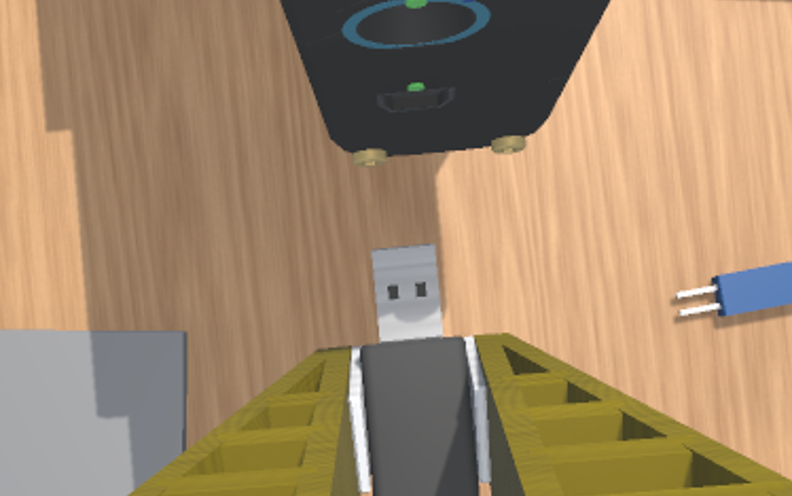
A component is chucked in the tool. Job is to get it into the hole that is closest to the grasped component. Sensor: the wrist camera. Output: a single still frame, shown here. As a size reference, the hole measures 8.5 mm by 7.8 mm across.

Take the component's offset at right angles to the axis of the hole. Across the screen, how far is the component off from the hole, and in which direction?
3.3 mm to the left
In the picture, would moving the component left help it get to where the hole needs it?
No
